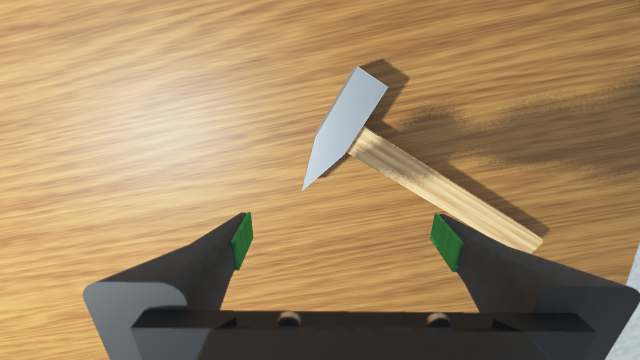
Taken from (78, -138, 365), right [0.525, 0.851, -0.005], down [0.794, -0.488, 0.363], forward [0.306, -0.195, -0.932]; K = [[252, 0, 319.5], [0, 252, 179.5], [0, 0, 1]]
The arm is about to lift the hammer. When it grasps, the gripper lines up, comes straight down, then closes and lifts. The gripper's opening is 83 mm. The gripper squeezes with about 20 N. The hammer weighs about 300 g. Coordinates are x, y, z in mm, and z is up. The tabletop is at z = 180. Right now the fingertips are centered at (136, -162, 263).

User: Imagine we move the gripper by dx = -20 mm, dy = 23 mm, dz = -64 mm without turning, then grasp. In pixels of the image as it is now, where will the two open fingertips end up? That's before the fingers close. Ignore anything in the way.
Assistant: (286, 134) and (412, 135)

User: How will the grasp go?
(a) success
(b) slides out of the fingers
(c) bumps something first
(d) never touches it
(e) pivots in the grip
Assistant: a

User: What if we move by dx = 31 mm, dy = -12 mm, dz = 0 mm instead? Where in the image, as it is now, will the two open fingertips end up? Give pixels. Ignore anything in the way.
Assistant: (270, 281) and (432, 282)

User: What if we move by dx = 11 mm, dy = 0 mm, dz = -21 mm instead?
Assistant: (274, 219) and (423, 220)

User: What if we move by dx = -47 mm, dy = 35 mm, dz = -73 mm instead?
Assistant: (280, 86) and (408, 87)
